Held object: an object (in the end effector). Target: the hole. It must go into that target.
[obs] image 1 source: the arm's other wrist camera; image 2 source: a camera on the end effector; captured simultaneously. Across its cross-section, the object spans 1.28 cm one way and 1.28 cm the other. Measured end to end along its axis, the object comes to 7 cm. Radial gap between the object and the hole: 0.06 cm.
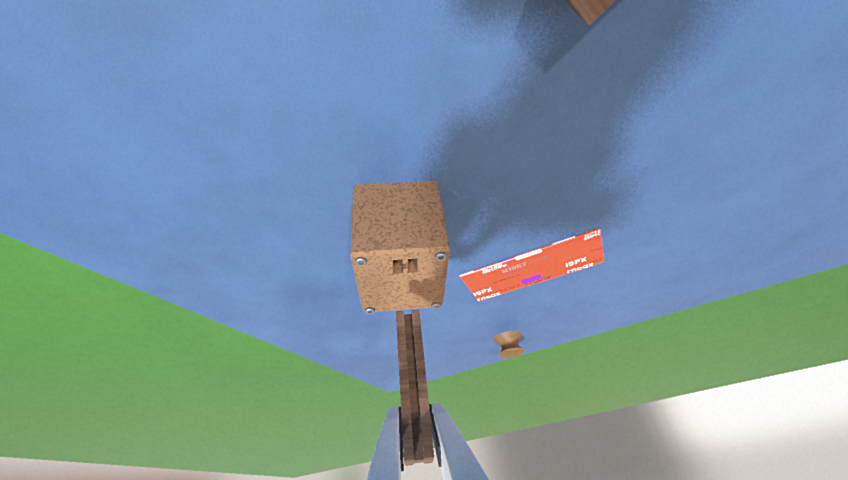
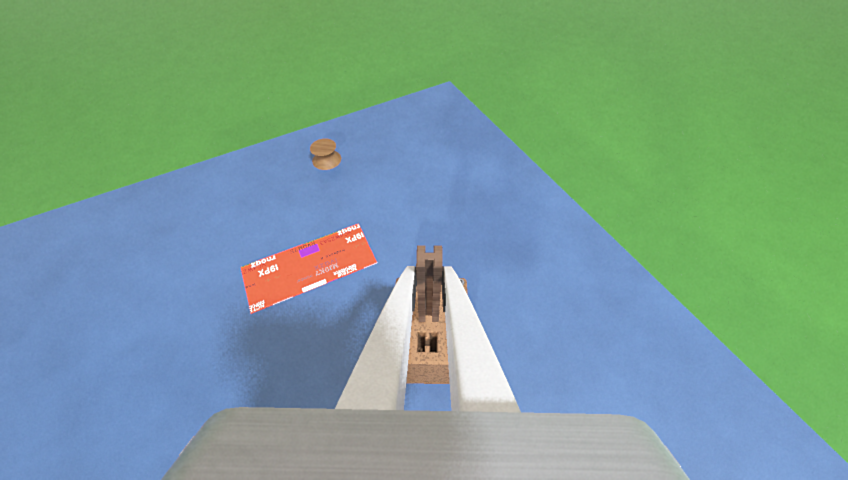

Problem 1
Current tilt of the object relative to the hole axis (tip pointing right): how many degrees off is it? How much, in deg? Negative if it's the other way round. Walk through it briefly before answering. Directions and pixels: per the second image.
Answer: Tip at (428, 313)
50 mm back along its center line: (429, 275)
If it were straight, that would be at (429, 275)
The difference has a component of 0.0 px left
At about 1.85 px/mm, that's 0.0 / 1.85 = 0.0 mm
Its back end leans asin(0.0 / 50) = 0° that way
Answer: 0

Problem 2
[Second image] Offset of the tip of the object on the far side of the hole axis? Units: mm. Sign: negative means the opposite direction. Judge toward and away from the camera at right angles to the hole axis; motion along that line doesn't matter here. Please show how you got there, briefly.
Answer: The second image: tip at (428, 313), hole at (427, 341)
The first image: tip at (407, 315), hole at (405, 267)
Let g be the gap along the axis, d the offset away from the second image's camera, and s the offset to the right in the second image
s ≈ 0.7 mm
In the second image it looks 18.1 mm out along the axis: 0.33 g + 0.94 d = 18.1
In the first image it looks 26.7 mm out along the axis: 0.82 g + 0.58 d - 0.02 s = 26.7
Solving: g = 25.2 mm, d = 10.4 mm
Answer: 10.4

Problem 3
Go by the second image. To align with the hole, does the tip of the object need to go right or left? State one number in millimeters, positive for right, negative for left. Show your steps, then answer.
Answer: Tip at (428, 313), hole at (427, 341)
Gap along the axis ≈ 25.4 mm
Pushed straight in, it lands at (428, 327)
Its miss has a component of 1.0 px right
Scale that way ≈ 1.42 px/mm
Offset = 1.0 / 1.42 = 0.7 mm
Answer: -0.7
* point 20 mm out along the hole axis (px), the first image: (408, 297)
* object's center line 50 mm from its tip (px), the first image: (415, 412)
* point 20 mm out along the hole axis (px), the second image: (427, 331)
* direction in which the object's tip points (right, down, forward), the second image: [0.01, 0.57, 0.82]
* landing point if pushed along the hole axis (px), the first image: (404, 277)
